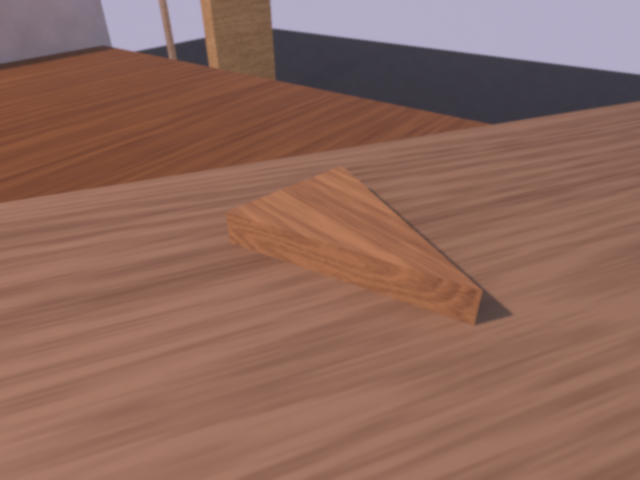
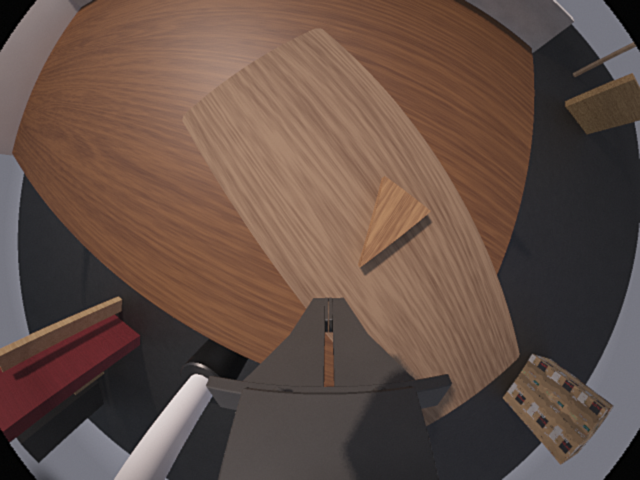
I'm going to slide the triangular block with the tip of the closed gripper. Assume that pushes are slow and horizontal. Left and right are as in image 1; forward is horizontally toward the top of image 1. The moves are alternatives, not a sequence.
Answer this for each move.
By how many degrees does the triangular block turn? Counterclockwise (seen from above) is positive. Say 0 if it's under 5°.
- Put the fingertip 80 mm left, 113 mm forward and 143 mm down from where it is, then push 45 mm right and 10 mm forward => -15
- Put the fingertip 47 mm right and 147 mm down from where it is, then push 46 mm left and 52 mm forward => 0
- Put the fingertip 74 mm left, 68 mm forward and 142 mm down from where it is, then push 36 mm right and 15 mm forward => -17
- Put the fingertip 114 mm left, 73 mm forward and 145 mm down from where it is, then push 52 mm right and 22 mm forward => -15
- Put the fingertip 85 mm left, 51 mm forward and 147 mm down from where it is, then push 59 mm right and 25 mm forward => 22
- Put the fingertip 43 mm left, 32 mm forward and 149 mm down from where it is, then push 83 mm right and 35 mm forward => 36
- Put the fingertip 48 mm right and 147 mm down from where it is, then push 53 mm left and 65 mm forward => 0
